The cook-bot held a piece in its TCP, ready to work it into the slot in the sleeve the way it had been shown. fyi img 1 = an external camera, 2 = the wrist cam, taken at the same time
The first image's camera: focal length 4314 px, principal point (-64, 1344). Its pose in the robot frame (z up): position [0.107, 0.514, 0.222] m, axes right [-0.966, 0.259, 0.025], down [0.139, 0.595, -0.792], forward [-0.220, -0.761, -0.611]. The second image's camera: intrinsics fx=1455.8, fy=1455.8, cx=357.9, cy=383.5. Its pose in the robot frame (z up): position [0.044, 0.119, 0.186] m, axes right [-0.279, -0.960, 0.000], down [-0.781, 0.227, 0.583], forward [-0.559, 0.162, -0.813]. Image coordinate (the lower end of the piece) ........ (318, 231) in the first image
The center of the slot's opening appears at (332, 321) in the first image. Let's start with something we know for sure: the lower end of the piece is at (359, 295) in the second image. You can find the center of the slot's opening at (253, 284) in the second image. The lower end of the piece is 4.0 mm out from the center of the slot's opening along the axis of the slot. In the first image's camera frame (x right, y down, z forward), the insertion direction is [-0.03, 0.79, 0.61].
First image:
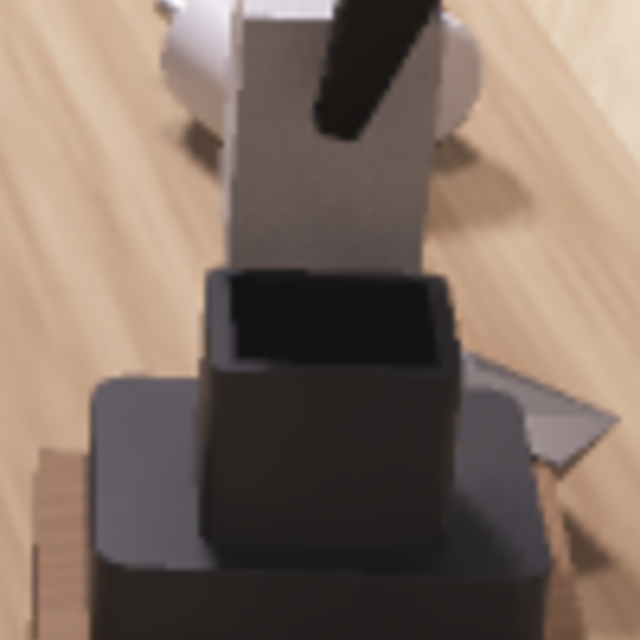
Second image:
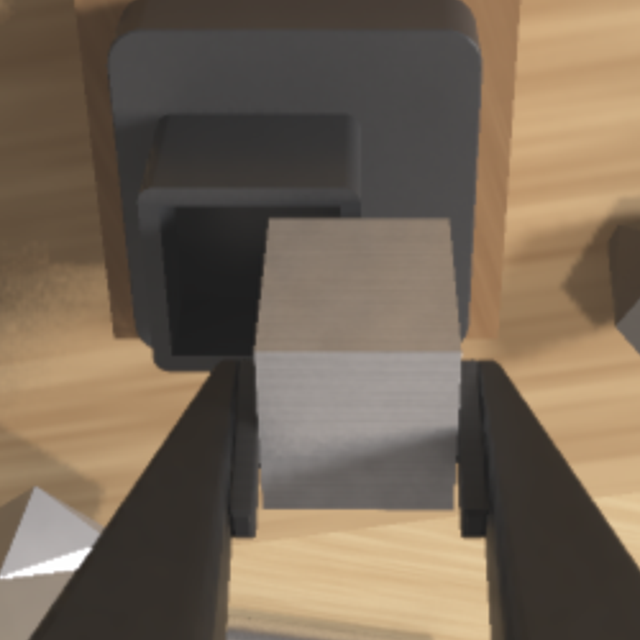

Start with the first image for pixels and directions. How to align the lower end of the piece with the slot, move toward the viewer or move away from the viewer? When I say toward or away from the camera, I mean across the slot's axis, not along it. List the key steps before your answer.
The first image: leading end at (318, 231), slot at (332, 321)
The second image: leading end at (359, 295), slot at (253, 284)
Let g be the gap along the axis, d the offset away from the first image's camera, and s the offset to the right in the first image
s ≈ -2.1 mm
In the first image it looks 8.4 mm out along the axis: 0.91 g + 0.41 d = 8.4
In the second image it looks 11.4 mm across the axis (right is positive): 1.0 d + 0.05 s = 11.4
Solving: g = 4.0 mm, d = 11.5 mm
Answer: Toward
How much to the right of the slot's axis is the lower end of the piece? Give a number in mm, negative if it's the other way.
-2.1
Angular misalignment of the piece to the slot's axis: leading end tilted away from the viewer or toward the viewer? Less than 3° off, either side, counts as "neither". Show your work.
If it were straight, the piece would be seen about 67° from end-on
It's seen about 67° from end-on
Its rear end leans 67 - 67 = 0°
Answer: neither
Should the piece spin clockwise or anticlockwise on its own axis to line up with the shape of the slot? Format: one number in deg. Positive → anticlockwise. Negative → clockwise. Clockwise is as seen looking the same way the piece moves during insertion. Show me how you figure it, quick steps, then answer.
Across its leading end, its midline runs from (222, 227) to (414, 234)
Matched to the slot, that would run from (222, 227) to (414, 234)
So it's rolled about 0°
Answer: 0
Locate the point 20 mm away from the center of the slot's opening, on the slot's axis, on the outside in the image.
(350, 118)
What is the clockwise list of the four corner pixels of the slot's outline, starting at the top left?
(228, 275), (426, 282), (441, 368), (234, 361)
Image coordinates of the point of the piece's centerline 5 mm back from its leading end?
(322, 181)
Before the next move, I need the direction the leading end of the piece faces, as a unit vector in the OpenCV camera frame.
[-0.03, 0.79, 0.61]
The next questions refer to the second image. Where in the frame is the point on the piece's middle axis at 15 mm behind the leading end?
(358, 376)
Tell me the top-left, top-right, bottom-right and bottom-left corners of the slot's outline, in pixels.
(158, 206), (340, 206), (341, 356), (171, 356)
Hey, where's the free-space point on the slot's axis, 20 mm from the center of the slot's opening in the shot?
(241, 390)
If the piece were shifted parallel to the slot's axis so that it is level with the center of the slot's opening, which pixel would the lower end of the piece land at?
(359, 275)
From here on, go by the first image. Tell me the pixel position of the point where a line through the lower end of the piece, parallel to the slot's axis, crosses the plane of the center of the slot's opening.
(315, 270)
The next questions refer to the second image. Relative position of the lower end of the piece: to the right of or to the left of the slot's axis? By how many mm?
11.6 mm right
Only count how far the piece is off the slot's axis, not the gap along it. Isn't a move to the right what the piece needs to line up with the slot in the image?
No
